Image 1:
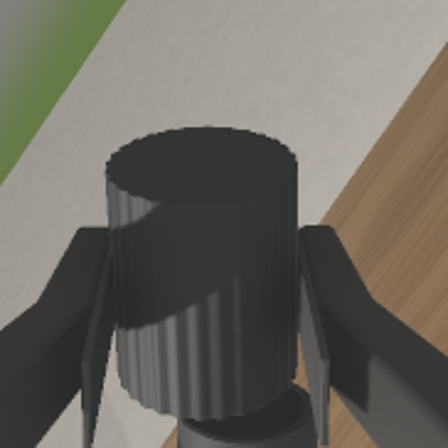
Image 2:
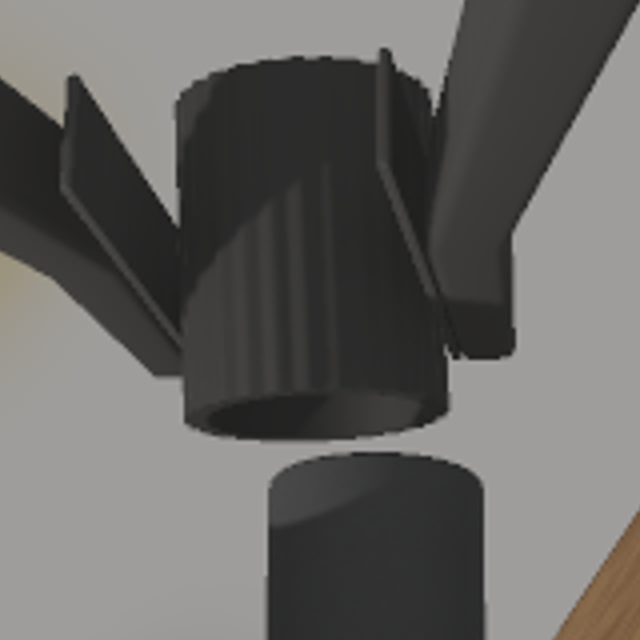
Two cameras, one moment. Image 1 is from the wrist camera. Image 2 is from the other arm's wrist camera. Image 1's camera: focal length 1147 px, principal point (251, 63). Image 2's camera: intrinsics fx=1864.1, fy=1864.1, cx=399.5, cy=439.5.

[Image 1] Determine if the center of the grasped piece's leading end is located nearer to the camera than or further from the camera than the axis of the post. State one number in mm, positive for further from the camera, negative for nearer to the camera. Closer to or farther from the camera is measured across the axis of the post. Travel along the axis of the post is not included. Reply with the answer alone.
-0.8

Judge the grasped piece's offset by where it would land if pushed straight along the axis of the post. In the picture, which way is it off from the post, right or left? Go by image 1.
left

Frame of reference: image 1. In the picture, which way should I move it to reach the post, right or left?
right

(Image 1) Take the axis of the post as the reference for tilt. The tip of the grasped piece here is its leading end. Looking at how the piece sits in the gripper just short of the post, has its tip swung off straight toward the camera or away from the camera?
Its tip has swung 8° away from the camera.

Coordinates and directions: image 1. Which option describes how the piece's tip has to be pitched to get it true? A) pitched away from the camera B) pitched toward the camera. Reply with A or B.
B

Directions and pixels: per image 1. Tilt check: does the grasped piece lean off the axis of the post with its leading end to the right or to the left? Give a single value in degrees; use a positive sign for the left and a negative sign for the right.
-1
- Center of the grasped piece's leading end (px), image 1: (208, 364)
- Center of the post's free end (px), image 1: (247, 404)
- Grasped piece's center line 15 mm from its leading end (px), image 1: (204, 260)
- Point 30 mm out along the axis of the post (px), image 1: (249, 181)
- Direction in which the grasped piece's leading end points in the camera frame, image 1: [0.01, 0.94, 0.33]
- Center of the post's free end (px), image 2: (376, 483)
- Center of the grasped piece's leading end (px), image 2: (317, 417)
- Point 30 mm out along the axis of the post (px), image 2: (377, 162)
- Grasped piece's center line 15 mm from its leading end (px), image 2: (309, 248)
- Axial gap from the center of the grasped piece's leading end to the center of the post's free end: 6.0 mm
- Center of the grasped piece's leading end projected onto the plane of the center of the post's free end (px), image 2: (316, 484)
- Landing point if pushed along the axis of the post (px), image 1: (208, 407)
